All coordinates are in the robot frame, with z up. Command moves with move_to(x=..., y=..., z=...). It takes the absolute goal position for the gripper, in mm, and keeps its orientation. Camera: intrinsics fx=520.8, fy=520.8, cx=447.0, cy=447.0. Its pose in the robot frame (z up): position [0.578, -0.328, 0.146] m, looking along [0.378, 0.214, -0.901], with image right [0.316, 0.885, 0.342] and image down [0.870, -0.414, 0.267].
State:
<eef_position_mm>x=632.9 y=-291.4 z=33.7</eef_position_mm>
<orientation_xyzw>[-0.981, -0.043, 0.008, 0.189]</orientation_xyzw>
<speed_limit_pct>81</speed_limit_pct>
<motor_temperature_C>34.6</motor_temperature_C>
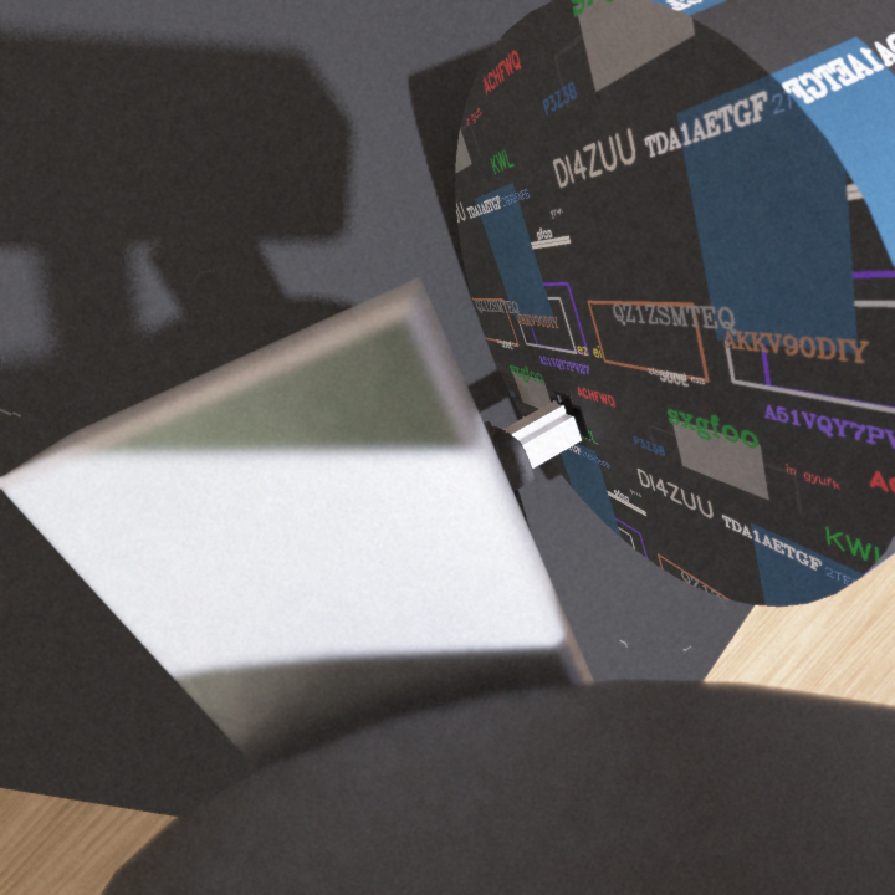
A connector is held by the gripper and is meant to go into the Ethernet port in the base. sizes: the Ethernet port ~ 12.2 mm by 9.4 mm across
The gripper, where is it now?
x=632.9 y=-291.4 z=33.7

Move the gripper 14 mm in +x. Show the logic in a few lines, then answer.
Now at x=632.9 y=-291.4 z=33.7
Move by x=14.0 y=0.0 z=0.0
x: 632.9 + 14.0 = 646.9
y: -291.4 + 0.0 = -291.4
z: 33.7 + 0.0 = 33.7
Answer: move_to(x=646.9, y=-291.4, z=33.7)

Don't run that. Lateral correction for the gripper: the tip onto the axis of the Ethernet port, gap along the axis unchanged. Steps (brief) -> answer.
Now at x=632.9 y=-291.4 z=33.7
Move by x=-0.5 y=0.0 z=-0.5
x: 632.9 - 0.5 = 632.4
y: -291.4 + 0.0 = -291.4
z: 33.7 - 0.5 = 33.2
Answer: move_to(x=632.4, y=-291.4, z=33.2)
